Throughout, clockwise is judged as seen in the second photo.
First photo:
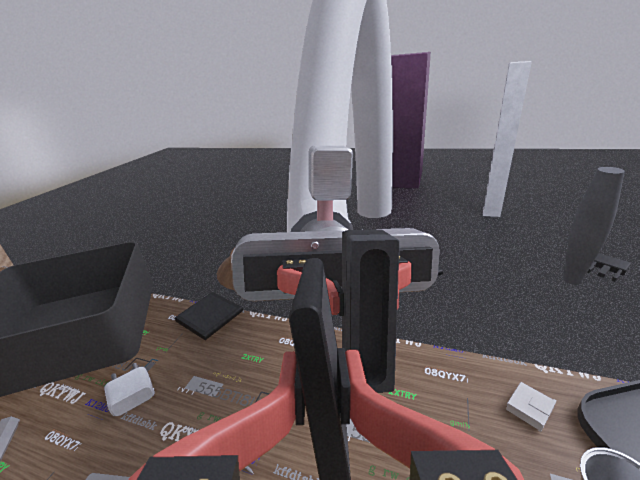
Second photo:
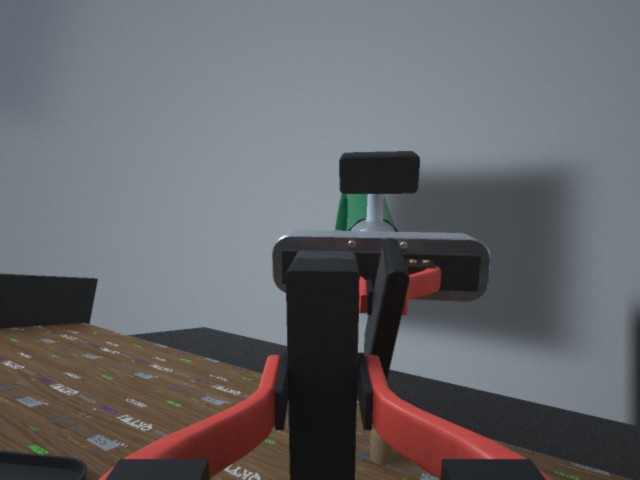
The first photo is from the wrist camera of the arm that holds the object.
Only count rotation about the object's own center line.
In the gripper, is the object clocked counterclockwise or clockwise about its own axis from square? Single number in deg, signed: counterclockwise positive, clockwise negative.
-9
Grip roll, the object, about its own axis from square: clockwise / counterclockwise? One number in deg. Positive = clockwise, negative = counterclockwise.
9
